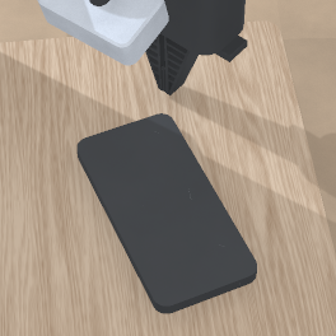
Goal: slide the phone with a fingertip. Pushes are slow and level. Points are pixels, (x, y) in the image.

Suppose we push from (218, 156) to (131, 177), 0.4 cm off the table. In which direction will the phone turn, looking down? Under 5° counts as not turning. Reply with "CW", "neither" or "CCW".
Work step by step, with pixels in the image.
In the image, it goes mostly left.
The center of mass is at (163, 208).
The push's line passes above the center of mass.
Pushing left, above the center of mass, turns it counterclockwise.
Answer: CCW
